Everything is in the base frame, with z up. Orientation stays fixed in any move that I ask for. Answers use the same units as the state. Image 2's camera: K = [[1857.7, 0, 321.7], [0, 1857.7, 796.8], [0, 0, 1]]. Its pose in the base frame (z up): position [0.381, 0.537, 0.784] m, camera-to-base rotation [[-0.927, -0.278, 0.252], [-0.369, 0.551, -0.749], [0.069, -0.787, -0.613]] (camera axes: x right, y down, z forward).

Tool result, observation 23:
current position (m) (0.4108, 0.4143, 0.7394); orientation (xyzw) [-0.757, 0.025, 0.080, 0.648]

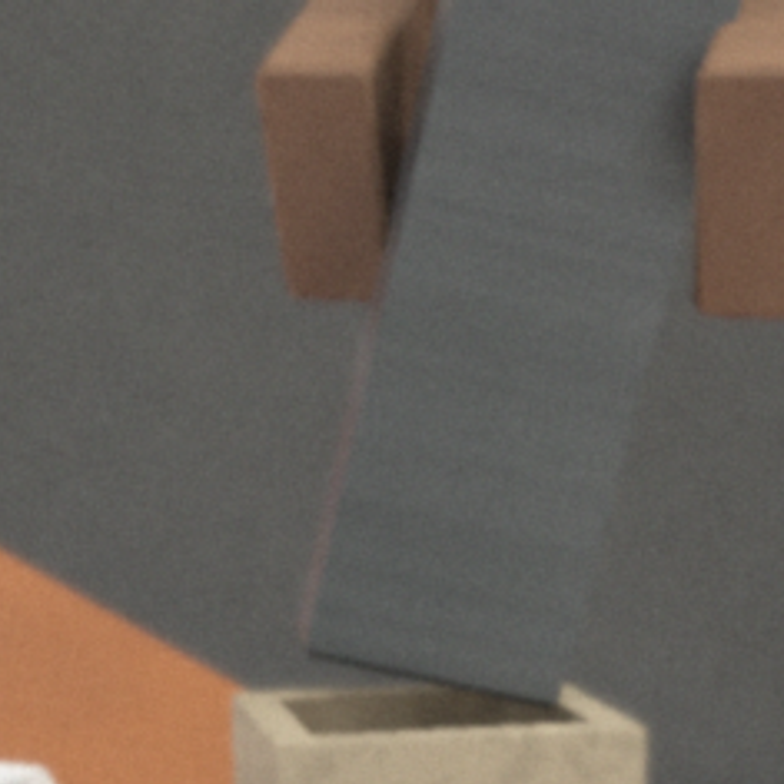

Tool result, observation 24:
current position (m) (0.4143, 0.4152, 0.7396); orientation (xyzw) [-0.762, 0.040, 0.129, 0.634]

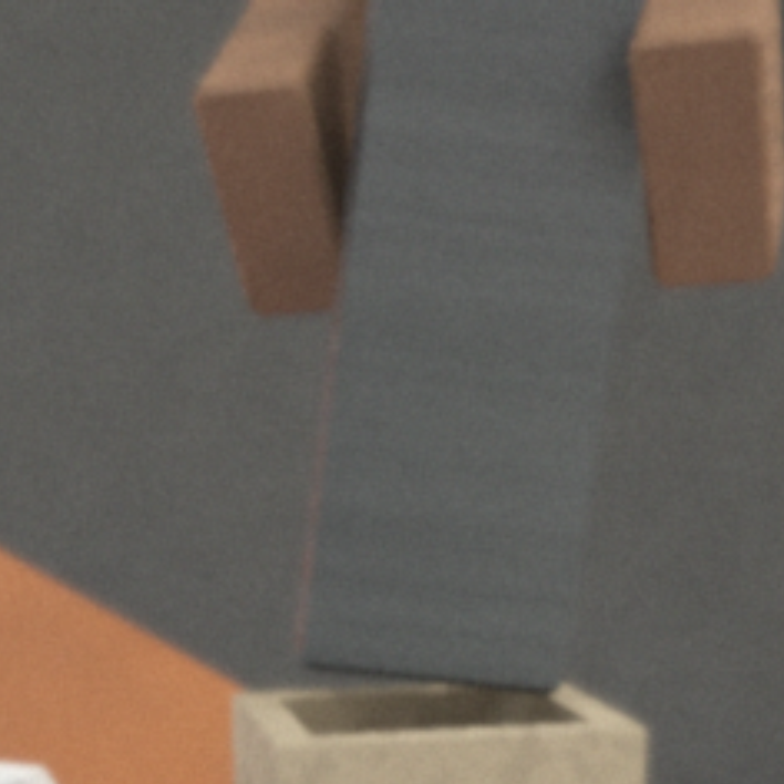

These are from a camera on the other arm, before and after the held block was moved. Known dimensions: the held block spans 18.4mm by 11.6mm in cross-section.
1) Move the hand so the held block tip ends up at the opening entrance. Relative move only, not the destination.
(-0.0021, 0.0040, -0.0003)
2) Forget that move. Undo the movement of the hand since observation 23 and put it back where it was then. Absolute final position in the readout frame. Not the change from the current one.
(0.4108, 0.4143, 0.7394)
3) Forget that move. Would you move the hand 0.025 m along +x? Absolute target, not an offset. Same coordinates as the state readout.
(0.4393, 0.4152, 0.7396)
